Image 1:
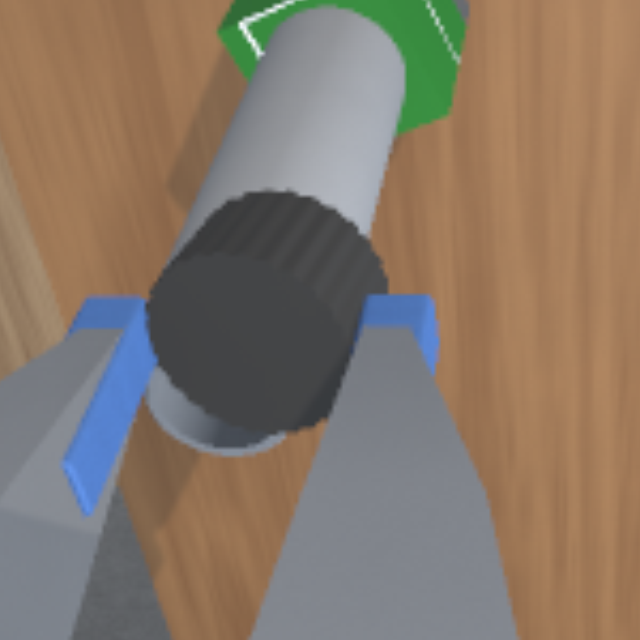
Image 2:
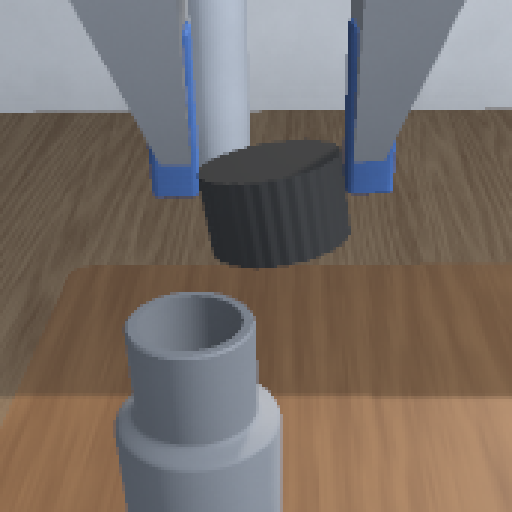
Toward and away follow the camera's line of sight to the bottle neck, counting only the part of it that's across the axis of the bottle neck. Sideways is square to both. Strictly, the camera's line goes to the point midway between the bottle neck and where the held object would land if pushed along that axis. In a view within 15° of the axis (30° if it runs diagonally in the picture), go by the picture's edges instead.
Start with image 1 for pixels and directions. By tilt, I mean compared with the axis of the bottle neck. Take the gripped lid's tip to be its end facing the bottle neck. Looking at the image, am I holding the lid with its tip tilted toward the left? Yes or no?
No
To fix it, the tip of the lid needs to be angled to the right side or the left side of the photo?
It needs to be angled to the left side.
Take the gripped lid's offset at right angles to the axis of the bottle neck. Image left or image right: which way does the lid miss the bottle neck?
Image right
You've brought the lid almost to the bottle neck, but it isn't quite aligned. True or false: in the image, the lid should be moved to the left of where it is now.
True
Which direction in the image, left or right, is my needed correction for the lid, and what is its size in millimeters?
Left, 4.5 mm
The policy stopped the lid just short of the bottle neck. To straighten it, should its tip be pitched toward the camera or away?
Its tip should be pitched toward the camera.
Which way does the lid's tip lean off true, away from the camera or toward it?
Away
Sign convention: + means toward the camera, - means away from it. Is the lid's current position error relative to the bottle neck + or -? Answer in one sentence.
The error is +.
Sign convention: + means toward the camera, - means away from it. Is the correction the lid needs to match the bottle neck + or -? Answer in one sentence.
The correction is -.
